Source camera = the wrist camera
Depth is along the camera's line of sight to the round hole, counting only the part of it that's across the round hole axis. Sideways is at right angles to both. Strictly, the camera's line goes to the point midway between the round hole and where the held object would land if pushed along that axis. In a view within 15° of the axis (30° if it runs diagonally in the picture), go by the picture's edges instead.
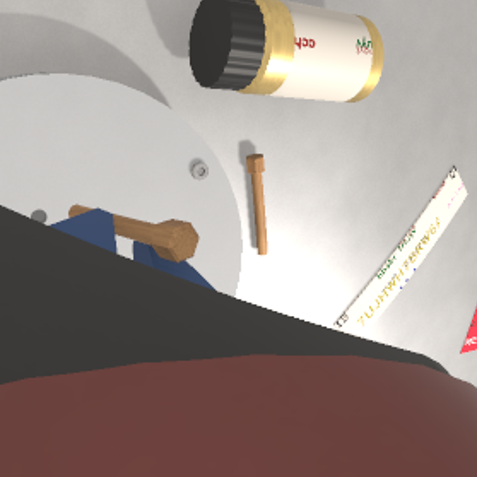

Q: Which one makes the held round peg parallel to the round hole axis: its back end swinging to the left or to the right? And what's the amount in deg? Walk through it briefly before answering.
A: Tip at [76, 213]
30 mm back along its center line: [151, 234]
If it were straight, that would be at [108, 255]
The difference has a component of 48.6 px to the right
At about 5.2 px/mm, that's 48.6 / 5.2 = 9.3 mm
Its back end leans asin(9.3 / 30) = 18° that way, so its tip points to the left
Answer: left, 18 degrees
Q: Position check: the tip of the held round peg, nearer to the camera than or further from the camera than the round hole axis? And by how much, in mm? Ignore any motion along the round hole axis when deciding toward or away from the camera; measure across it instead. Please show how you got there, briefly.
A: Tip at [76, 213], round hole at [38, 217]
Gap along the axis ≈ 30.7 mm
Pushed straight in, it lands at [55, 185]
Its miss has a component of 19.5 px nearer to the camera
Scale that way ≈ 3.19 px/mm
Offset = 19.5 / 3.19 = 6.1 mm
Answer: nearer, 6.1 mm
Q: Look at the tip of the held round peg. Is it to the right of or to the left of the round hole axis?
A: right
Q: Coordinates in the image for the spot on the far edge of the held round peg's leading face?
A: [80, 220]
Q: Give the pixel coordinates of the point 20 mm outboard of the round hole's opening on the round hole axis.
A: [49, 238]
